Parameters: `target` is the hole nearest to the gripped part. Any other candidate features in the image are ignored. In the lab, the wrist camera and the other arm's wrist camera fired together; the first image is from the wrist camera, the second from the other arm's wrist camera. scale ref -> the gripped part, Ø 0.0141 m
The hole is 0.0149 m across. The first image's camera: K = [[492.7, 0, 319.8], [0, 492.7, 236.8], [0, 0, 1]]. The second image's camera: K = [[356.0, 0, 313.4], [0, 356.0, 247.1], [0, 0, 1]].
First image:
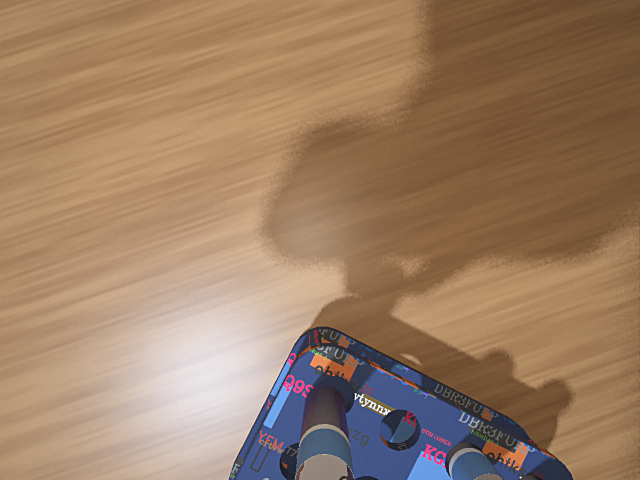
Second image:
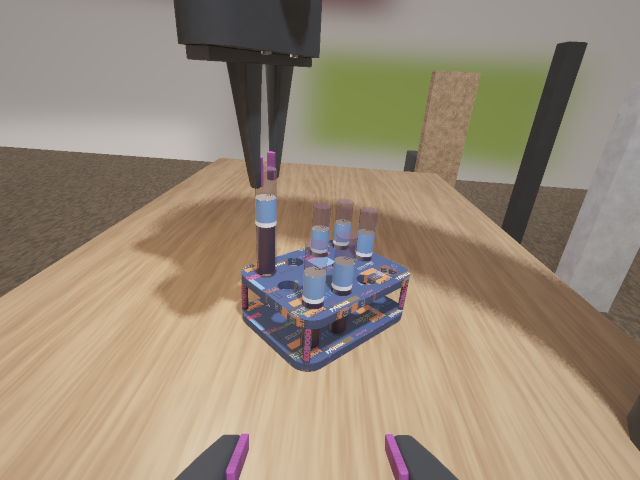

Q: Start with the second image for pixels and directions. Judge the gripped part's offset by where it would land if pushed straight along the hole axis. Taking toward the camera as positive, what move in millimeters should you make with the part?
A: -4.0 mm
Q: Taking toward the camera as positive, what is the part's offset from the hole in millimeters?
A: 4.0 mm
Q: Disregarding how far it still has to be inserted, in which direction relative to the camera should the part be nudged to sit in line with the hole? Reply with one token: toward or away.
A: away
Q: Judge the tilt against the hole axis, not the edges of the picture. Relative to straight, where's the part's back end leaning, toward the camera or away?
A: It's leaning toward the camera.
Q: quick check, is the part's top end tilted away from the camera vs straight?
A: no
